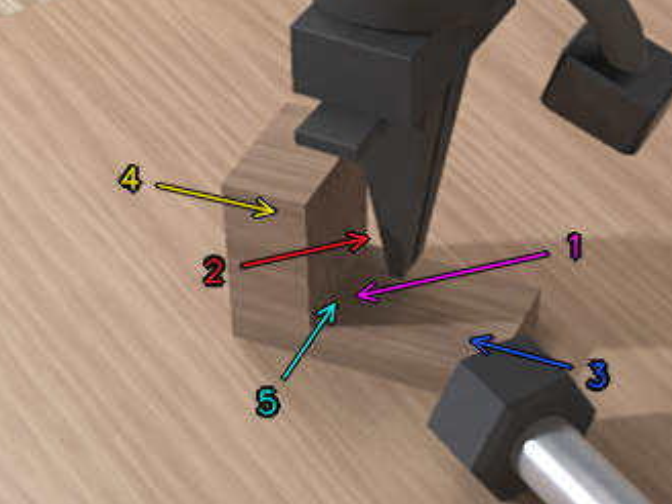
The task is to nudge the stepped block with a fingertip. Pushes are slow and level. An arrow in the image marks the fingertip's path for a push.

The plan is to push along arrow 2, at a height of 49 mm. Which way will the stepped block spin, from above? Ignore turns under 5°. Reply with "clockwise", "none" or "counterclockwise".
counterclockwise
